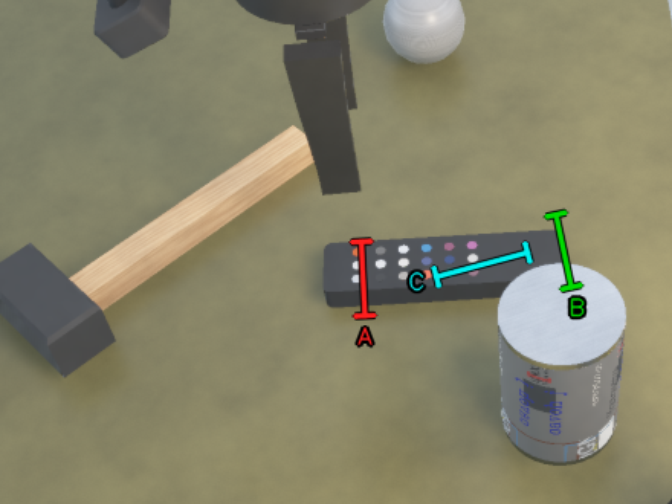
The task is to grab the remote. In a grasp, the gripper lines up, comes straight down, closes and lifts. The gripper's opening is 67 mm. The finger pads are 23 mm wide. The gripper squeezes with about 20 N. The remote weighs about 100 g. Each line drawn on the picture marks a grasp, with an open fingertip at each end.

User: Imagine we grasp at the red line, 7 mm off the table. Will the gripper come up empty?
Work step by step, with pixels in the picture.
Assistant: Open fingertips: (361, 241) and (364, 315)
Way in: clear.
The fingers overlap it by 11 mm from their tips.
Width at the pads: 44 mm
Once gripped, the pads press on it head-on.
Weight: about 100 g
Center of mass: (444, 268), 57 mm horizontally from the middle of where it's gripped
The pads can hold that.
Answer: No.
